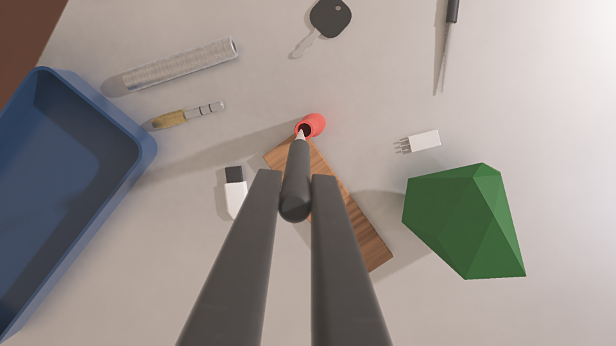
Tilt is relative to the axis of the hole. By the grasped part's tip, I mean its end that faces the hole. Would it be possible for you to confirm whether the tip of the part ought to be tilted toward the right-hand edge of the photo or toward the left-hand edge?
It ought to be tilted toward the right-hand edge.
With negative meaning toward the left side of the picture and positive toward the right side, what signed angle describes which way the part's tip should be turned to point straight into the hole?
+4°
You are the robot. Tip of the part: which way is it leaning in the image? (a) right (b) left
b
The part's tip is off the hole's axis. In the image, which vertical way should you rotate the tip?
Down
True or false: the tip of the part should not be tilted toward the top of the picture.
True
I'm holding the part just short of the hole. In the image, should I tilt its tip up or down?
Down
